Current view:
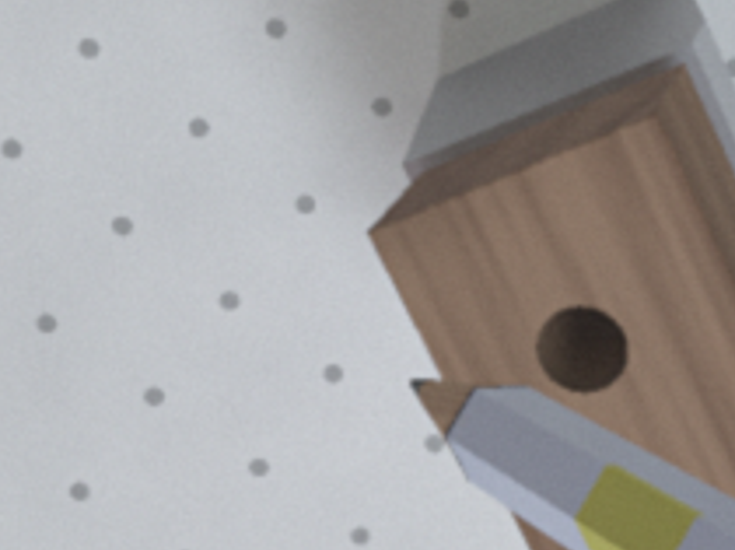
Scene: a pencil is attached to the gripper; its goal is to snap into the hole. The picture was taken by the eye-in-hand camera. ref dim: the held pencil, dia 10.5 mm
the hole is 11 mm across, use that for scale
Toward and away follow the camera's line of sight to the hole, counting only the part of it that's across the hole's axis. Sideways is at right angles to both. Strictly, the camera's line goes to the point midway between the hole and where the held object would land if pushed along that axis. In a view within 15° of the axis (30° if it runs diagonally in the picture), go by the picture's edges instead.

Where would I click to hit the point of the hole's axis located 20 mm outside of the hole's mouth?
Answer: (553, 409)
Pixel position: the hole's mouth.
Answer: (582, 349)
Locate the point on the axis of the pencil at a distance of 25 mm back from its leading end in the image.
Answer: (504, 437)
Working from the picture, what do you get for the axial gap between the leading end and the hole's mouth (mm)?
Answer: 32.7 mm
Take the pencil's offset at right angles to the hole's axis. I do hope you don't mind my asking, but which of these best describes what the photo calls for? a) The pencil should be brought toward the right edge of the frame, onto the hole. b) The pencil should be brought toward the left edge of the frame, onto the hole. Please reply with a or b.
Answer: a
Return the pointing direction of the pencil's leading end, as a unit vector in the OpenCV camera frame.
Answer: [-0.54, -0.17, 0.82]
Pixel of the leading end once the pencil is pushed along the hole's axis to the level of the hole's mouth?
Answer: (478, 287)
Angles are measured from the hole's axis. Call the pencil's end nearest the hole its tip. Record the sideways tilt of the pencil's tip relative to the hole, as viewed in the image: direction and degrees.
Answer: Left, 25°
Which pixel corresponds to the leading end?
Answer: (413, 382)
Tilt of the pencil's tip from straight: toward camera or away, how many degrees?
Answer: Away, 23°
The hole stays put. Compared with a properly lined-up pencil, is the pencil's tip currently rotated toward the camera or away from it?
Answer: The tip is rotated 23° away from the camera.
